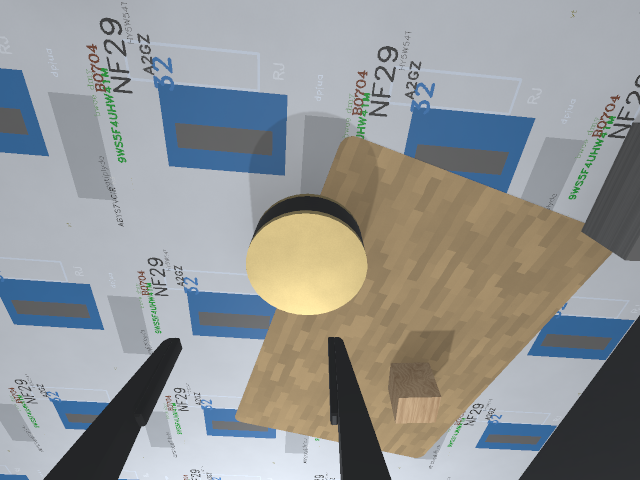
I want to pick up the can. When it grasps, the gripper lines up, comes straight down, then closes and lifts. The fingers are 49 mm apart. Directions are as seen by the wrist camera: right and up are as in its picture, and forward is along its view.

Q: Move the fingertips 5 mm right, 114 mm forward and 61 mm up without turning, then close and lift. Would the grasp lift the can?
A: No
